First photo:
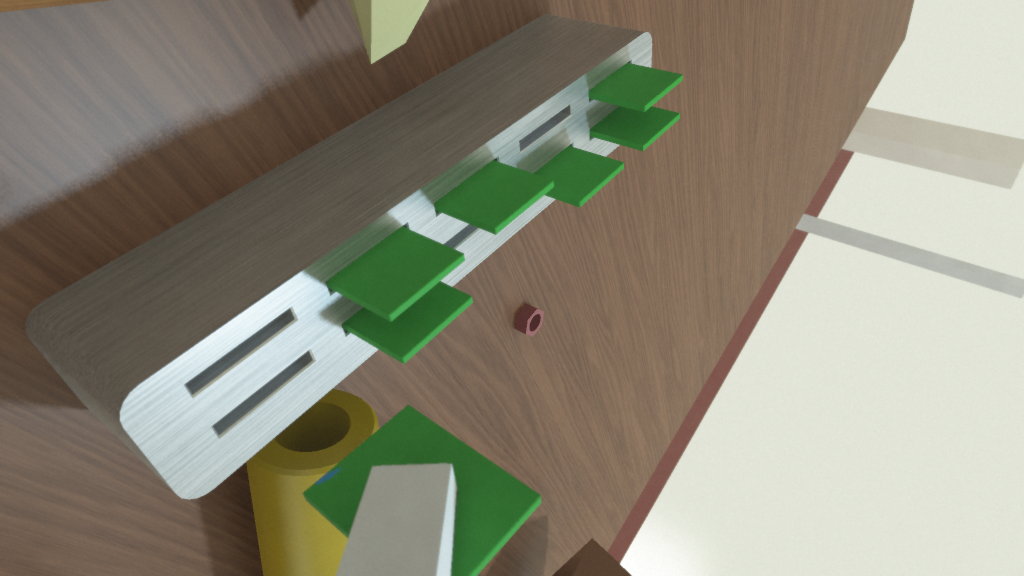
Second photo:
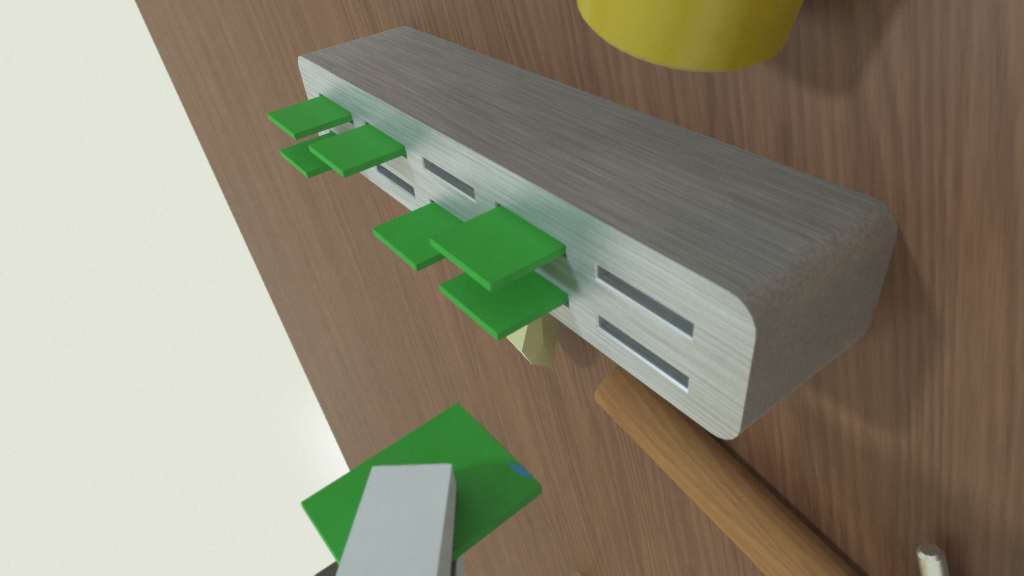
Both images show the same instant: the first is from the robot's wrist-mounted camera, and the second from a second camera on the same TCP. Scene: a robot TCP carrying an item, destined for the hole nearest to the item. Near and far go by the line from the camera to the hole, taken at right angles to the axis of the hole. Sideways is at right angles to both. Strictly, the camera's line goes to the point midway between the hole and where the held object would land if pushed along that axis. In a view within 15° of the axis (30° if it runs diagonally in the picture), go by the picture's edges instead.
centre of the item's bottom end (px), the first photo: (359, 449)
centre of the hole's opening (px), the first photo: (244, 350)
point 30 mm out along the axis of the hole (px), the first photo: (339, 416)
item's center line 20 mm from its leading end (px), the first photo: (437, 510)
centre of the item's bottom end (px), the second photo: (498, 444)
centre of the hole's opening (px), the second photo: (639, 350)
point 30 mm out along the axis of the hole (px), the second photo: (523, 426)
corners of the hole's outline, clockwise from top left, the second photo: (597, 315), (687, 377), (686, 390), (597, 327)
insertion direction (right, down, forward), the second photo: [0.79, -0.42, 0.44]
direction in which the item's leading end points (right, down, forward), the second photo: [0.77, -0.44, 0.46]
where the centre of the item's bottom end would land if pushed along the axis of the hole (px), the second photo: (647, 347)
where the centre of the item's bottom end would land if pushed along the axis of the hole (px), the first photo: (239, 363)

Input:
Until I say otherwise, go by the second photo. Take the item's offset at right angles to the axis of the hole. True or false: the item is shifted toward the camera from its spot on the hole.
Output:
True

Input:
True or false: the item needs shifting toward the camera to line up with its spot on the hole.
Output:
False

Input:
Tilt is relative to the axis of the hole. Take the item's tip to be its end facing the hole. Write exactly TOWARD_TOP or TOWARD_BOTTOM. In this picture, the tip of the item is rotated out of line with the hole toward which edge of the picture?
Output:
TOWARD_TOP

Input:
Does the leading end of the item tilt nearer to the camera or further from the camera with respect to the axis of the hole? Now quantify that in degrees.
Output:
1 deg further

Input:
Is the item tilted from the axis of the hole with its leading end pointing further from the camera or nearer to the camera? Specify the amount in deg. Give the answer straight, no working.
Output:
1 deg further

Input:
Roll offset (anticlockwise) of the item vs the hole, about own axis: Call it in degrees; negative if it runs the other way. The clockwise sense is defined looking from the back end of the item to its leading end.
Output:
-3

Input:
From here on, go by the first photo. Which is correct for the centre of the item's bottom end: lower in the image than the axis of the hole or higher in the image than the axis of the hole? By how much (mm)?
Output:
3 mm lower
